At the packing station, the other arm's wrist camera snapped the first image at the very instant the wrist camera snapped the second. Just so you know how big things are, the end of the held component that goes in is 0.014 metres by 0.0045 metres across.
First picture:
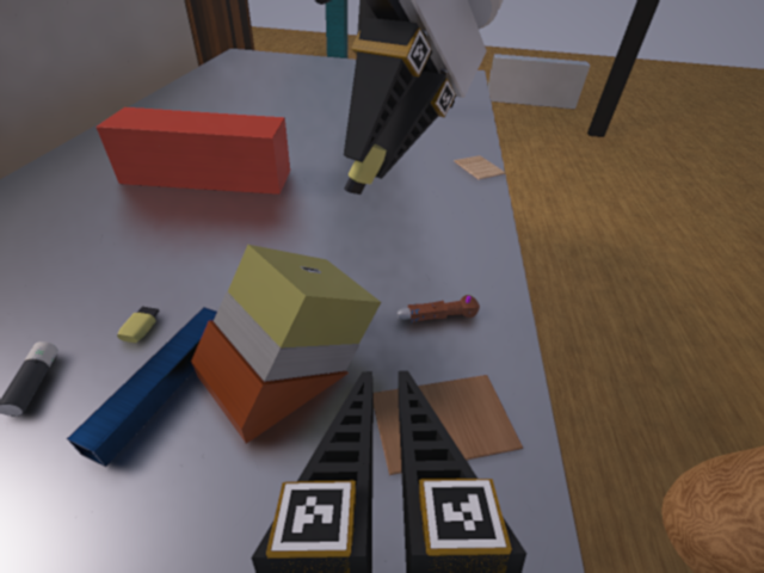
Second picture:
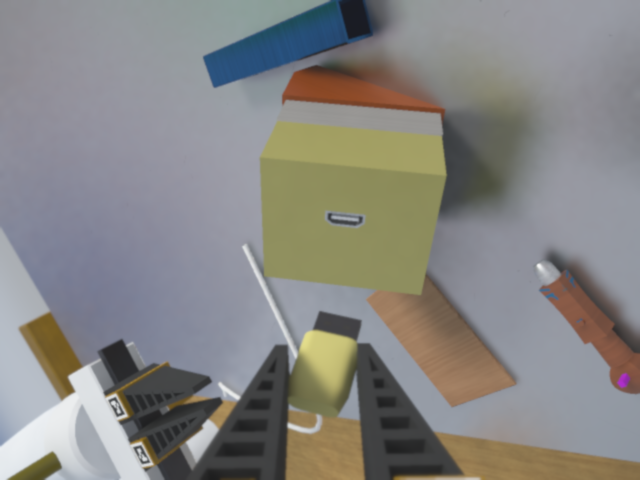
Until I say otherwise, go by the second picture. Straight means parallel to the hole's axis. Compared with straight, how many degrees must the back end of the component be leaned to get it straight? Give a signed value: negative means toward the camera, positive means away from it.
-9°
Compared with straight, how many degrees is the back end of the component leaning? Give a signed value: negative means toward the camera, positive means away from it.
+9°
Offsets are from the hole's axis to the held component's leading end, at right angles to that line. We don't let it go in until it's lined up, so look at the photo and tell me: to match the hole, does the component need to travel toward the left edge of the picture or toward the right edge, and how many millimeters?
Toward the left edge, 4.0 mm
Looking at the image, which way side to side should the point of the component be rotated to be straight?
Left
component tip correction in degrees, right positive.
-8
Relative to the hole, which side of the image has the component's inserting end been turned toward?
Right
